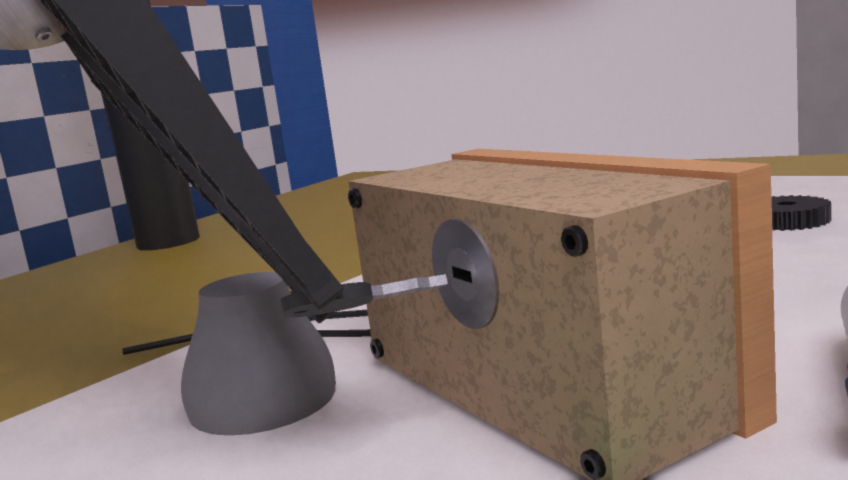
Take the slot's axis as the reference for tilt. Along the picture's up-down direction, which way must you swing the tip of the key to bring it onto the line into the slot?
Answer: Upward
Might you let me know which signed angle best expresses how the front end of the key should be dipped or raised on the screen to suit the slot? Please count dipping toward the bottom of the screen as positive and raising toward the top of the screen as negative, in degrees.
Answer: -6°
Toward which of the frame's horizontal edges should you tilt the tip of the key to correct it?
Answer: Toward the top edge
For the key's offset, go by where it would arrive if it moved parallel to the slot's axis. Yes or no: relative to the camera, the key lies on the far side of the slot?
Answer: Yes
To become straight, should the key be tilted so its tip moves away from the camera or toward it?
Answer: It should be tilted so its tip moves away from the camera.
